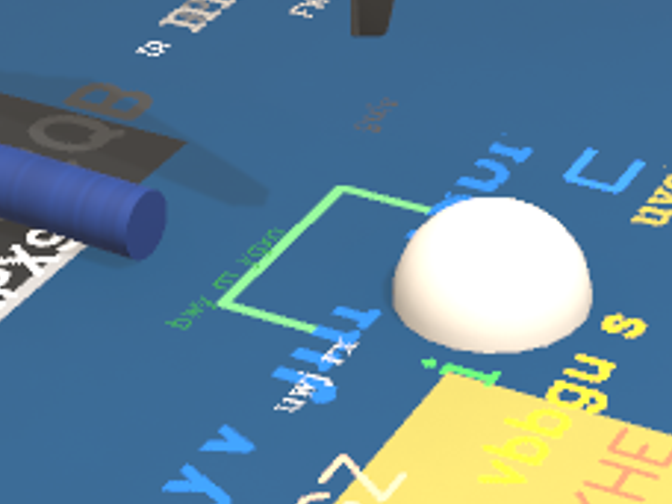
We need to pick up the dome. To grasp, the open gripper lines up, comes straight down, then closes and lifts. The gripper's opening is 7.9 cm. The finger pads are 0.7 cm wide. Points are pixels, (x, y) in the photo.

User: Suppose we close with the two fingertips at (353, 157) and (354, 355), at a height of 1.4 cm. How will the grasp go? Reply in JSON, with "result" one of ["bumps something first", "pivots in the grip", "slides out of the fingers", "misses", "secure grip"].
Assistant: {"result": "misses"}
